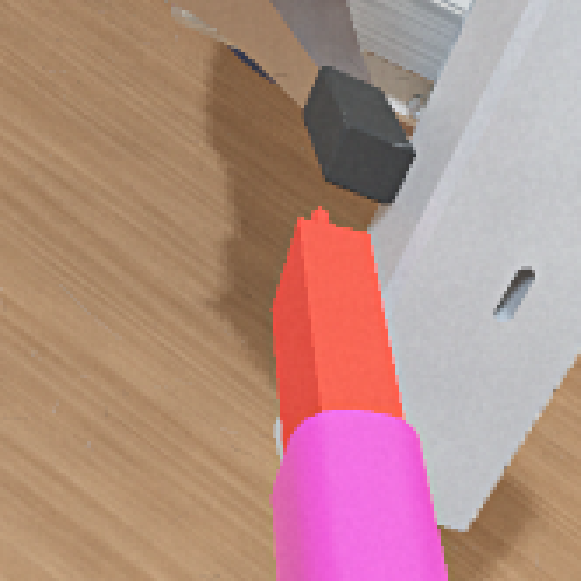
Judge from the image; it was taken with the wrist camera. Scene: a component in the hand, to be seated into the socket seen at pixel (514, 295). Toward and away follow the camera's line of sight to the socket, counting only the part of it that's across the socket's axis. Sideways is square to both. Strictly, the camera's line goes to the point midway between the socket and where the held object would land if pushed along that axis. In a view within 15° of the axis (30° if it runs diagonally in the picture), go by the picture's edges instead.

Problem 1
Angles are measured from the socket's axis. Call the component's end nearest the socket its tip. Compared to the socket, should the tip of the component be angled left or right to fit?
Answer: Left.

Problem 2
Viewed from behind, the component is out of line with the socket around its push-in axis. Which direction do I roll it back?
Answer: Clockwise

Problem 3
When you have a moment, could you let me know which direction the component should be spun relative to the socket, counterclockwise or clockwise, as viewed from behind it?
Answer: Clockwise

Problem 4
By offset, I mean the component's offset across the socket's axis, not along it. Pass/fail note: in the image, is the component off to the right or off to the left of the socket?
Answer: Off to the left

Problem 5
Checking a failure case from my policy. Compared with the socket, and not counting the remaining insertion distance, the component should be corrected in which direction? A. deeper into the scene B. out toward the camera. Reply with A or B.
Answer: A

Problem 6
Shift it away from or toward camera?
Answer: Away

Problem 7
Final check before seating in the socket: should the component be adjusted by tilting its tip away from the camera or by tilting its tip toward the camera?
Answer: It should be adjusted by tilting its tip 6° away from the camera.

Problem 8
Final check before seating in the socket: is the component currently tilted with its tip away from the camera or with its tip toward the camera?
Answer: It is tilted with its tip 6° toward the camera.
